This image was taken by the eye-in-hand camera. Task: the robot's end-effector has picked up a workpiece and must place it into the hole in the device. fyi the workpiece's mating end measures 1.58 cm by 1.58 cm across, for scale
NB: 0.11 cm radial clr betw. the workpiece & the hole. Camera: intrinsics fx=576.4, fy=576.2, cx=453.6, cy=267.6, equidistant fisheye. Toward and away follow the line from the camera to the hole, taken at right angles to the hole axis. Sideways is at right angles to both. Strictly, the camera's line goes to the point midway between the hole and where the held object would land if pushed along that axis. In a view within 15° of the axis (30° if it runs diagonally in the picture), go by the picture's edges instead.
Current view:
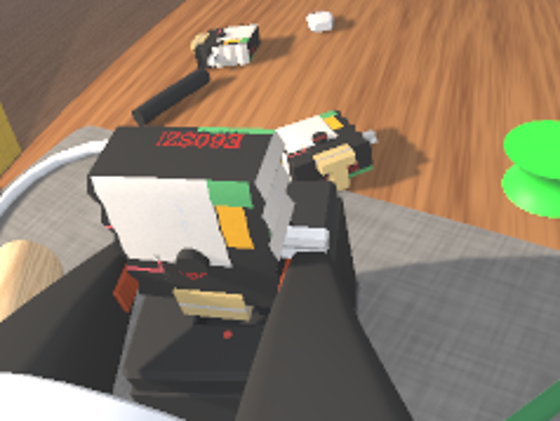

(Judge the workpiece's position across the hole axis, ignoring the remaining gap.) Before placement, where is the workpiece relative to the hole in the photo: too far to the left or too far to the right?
It's too far to the left.
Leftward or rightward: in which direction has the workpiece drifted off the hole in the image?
Leftward
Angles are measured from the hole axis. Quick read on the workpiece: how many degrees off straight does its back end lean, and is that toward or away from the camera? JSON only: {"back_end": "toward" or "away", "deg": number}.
{"back_end": "toward", "deg": 5}
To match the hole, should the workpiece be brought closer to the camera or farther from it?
Farther
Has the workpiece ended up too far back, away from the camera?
No
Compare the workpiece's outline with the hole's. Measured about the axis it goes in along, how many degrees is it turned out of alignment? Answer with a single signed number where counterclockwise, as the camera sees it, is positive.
-4 degrees
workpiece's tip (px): (225, 290)
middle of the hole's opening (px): (236, 292)
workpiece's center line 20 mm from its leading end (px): (204, 231)
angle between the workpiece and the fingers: 88°
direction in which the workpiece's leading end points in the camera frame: [-0.09, 0.61, 0.78]
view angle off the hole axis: 42°
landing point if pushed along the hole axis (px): (233, 307)
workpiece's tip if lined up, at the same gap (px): (229, 275)
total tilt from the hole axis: 5°
